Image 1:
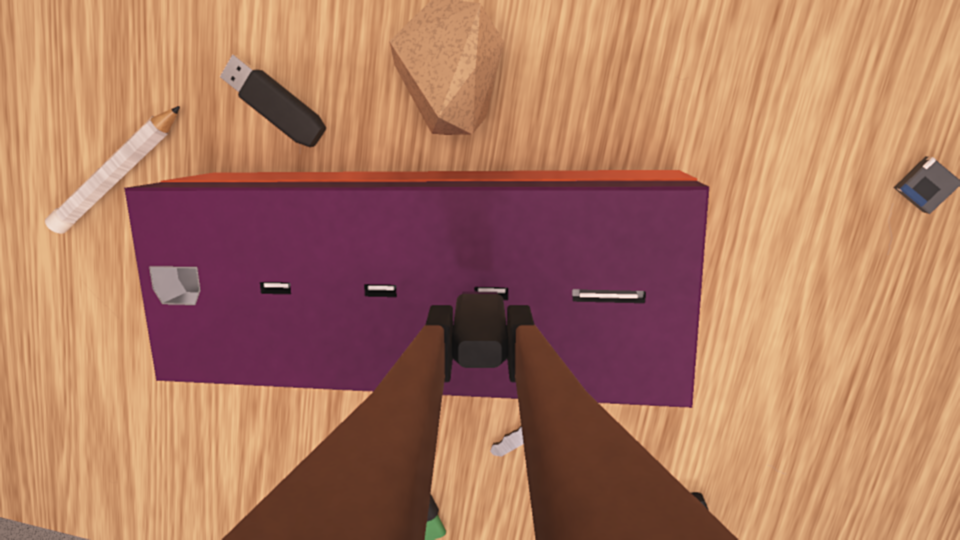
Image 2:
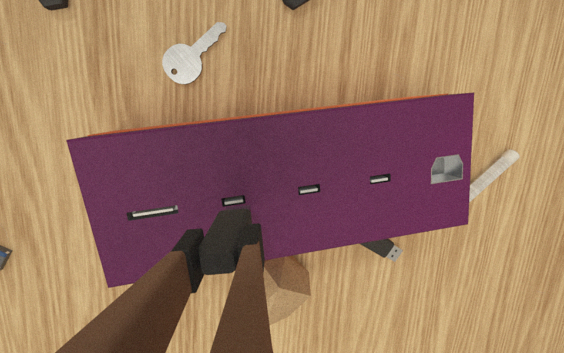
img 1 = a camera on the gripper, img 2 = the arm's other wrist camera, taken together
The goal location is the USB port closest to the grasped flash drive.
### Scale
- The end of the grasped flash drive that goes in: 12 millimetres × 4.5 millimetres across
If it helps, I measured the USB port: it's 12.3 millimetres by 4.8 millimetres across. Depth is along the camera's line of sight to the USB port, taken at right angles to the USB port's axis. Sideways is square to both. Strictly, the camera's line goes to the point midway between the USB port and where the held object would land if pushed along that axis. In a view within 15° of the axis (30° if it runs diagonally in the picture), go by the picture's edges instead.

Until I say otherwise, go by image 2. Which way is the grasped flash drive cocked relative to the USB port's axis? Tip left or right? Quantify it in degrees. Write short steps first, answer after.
Tip at (238, 210)
50 mm back along its center line: (217, 263)
If it were straight, that would be at (240, 260)
The difference has a component of 22.4 px left
At about 3.1 px/mm, that's 22.4 / 3.1 = 7.2 mm
Its rear end leans asin(7.2 / 50) = 8° that way, so its tip points right
Final answer: right, 8°
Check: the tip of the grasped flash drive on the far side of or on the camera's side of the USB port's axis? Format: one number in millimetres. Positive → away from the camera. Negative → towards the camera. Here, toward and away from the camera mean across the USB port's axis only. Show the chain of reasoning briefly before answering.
Image 2: tip at (238, 210), USB port at (233, 200)
Image 1: tip at (480, 297), USB port at (491, 293)
Let g be the gap along the axis, d the offset away from image 2's camera, and s the offset to the right in image 2
s ≈ 2.7 mm
In image 2 it looks 4.5 mm out along the axis: 0.3 g + 0.95 d - 0.03 s = 4.5
In image 1 it looks 2.8 mm out along the axis: 0.31 g - 0.92 d + 0.25 s = 2.8
Solving: g = 10.9 mm, d = 1.4 mm
Final answer: 1.4
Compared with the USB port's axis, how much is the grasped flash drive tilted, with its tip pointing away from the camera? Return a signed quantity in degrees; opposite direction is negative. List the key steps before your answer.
Tip at (238, 210)
50 mm back along its center line: (217, 263)
If it were straight, that would be at (240, 260)
The difference has a component of 3.0 px away from the camera
At about 2.79 px/mm, that's 3.0 / 2.79 = 1.1 mm
Its rear end leans asin(1.1 / 50) = 1° that way, so its tip points towards the camera
Final answer: -1
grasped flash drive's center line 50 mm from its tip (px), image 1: (480, 354)
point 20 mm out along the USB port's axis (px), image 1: (483, 311)
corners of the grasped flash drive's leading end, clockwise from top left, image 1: (462, 291), (497, 291), (497, 303), (462, 303)
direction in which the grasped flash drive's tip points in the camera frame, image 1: [0.00, -0.25, 0.97]
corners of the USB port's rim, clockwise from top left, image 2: (221, 198), (244, 194), (245, 203), (222, 207)
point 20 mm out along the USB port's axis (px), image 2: (233, 213)
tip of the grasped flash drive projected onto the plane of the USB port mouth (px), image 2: (238, 203)
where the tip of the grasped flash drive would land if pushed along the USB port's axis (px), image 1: (484, 288)
